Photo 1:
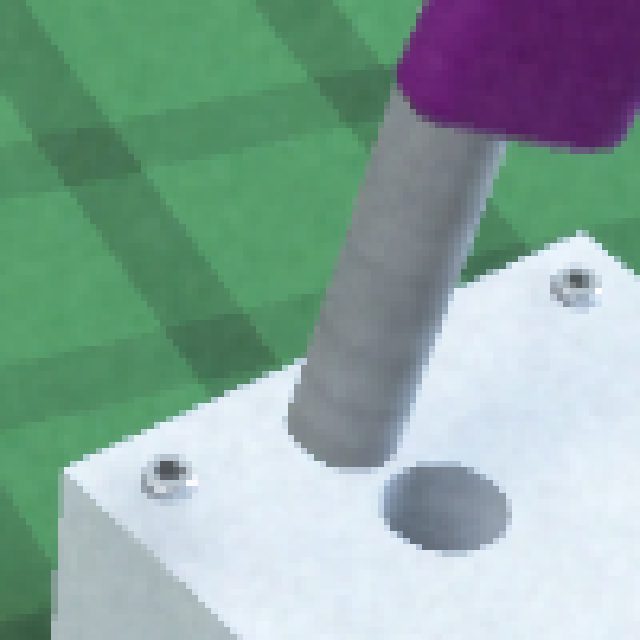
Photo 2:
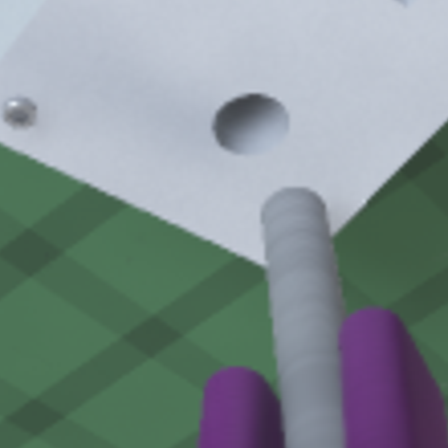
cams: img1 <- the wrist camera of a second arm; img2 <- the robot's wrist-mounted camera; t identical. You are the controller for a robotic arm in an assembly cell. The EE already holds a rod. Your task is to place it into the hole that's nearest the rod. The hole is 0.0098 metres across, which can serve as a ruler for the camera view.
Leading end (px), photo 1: x=340, y=437
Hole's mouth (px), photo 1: x=445, y=507
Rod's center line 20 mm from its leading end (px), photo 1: x=415, y=219
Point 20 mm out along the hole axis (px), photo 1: x=478, y=297
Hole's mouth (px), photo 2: x=251, y=125
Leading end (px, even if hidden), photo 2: x=293, y=211
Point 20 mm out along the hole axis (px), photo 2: x=271, y=231
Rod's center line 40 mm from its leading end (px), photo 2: x=324, y=425
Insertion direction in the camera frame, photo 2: [-0.17, -0.67, 0.72]
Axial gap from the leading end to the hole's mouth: 8.2 mm
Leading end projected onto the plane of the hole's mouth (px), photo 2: x=285, y=170
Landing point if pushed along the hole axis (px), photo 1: x=329, y=521
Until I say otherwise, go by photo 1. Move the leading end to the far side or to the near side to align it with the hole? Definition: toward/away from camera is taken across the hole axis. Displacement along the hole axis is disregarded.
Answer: Far side
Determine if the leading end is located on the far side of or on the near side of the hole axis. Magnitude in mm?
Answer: Near side, 3.4 mm
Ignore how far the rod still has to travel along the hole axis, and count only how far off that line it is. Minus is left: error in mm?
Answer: -8.2 mm
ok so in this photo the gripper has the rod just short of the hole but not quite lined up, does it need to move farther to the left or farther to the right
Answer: farther to the right
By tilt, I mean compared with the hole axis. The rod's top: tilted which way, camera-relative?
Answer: Away from the camera.
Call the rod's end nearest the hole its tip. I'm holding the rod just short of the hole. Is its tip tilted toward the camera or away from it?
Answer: Toward the camera.
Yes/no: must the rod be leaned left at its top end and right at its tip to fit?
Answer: yes
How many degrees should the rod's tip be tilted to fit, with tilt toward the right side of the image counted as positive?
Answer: 9°
